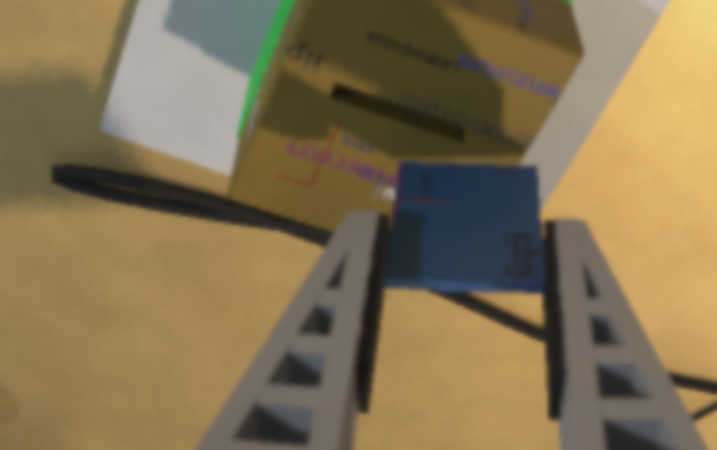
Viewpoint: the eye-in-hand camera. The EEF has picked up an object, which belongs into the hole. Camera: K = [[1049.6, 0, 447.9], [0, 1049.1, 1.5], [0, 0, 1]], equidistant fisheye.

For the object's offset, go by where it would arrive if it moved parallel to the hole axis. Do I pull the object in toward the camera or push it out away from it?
Pull it in toward the camera, 10 mm.
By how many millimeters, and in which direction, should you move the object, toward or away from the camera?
10 mm toward the camera
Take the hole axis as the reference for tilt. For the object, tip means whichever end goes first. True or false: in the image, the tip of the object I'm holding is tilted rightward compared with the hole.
True
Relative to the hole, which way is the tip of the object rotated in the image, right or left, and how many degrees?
Right, 4 degrees
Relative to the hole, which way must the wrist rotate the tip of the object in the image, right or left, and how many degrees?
Left, 4 degrees
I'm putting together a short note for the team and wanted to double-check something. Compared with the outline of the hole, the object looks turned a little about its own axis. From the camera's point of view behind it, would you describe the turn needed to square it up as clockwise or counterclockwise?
Clockwise
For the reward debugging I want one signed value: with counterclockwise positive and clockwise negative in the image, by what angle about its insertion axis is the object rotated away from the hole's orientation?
23°
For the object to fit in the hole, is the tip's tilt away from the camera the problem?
Yes
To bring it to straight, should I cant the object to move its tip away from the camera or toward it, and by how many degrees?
Tip toward the camera, 4°
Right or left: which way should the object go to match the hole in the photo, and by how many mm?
Left, 11 mm
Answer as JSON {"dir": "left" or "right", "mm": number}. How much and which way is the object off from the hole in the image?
{"dir": "right", "mm": 11}
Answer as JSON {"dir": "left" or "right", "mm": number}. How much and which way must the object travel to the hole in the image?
{"dir": "left", "mm": 11}
